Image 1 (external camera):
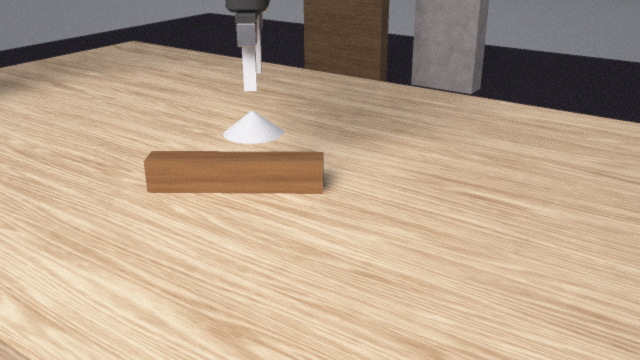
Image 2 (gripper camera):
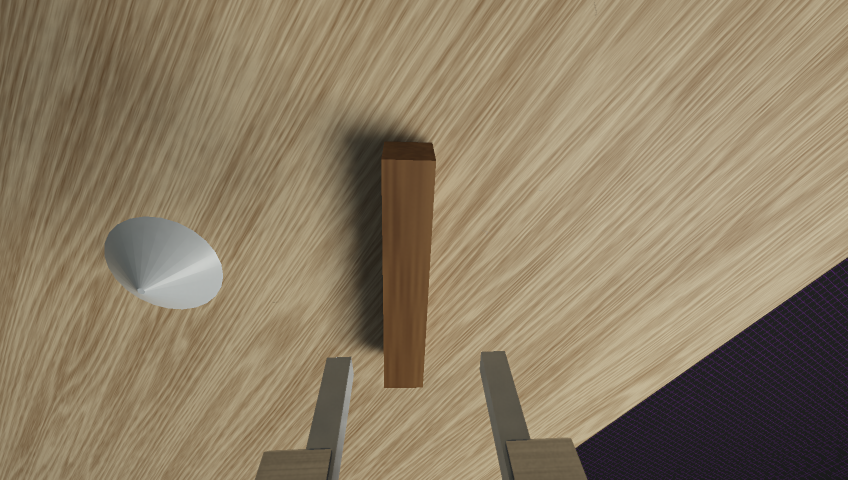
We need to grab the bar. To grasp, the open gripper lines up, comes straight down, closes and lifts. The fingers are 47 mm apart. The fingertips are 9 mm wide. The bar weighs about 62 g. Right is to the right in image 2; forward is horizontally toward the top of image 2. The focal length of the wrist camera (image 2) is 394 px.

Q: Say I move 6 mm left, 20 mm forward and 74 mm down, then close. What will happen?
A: It's held firmly, and lifts cleanly.

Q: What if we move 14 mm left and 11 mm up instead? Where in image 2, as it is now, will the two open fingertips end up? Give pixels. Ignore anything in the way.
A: (308, 390) and (445, 385)

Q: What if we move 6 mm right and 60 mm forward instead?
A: (356, 216) and (516, 212)

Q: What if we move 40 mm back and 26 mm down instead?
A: (366, 382) and (465, 378)

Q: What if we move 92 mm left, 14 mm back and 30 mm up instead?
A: (48, 478) and (201, 471)
